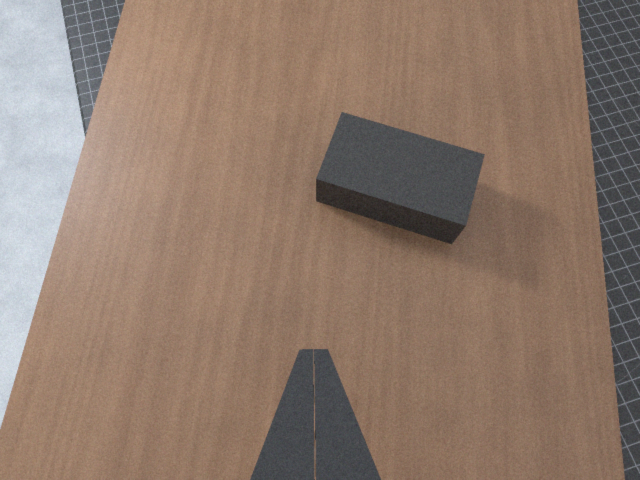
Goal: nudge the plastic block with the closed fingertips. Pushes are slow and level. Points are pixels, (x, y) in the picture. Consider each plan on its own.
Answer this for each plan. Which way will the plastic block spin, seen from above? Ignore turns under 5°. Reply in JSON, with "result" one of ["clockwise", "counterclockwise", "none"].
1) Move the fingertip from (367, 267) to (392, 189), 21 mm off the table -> {"result": "none"}
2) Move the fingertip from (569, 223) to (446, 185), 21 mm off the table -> {"result": "none"}
